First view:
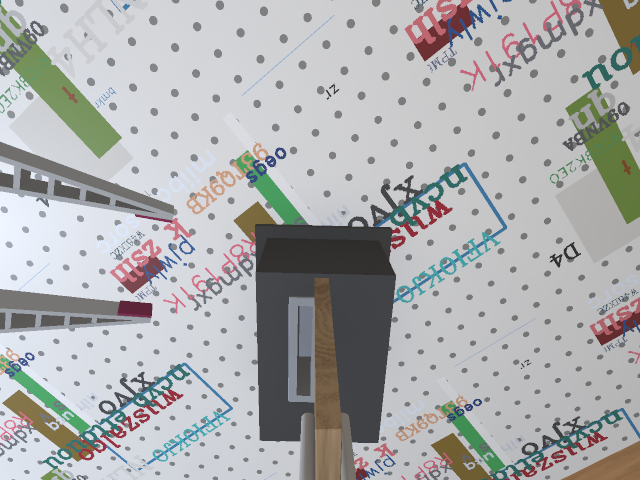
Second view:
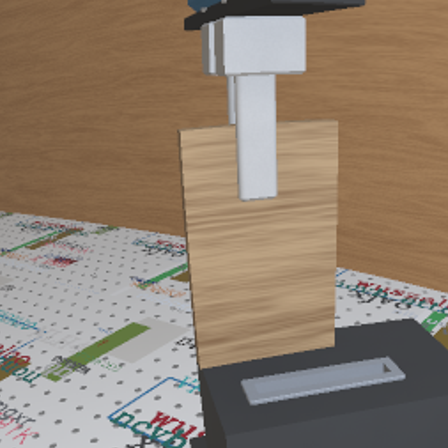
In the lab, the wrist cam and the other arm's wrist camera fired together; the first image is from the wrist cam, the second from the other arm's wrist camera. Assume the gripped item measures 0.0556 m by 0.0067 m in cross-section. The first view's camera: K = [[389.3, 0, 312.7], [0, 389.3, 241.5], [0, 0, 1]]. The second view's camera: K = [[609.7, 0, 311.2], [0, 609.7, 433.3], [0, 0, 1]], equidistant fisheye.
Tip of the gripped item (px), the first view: [321, 329]
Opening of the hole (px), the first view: [304, 352]
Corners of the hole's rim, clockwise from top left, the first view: [298, 305], [313, 306], [310, 395], [296, 395]
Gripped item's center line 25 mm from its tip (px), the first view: [322, 360]
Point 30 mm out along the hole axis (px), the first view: [303, 391]
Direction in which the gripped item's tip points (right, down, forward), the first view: [0.00, -0.33, 0.94]
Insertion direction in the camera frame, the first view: [0.00, -0.33, 0.94]
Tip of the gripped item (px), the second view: [266, 353]
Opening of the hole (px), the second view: [323, 377]
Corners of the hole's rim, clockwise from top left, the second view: [254, 384], [383, 363], [391, 371], [258, 393]
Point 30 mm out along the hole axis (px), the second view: [324, 310]
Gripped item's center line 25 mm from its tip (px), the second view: [264, 296]
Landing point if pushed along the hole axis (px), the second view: [267, 376]
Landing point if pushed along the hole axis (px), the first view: [320, 318]
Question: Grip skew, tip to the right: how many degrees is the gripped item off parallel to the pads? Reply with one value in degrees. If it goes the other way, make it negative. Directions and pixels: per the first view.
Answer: 0
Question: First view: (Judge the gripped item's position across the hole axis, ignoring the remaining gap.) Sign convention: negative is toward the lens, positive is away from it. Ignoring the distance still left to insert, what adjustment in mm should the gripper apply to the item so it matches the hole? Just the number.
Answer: 21
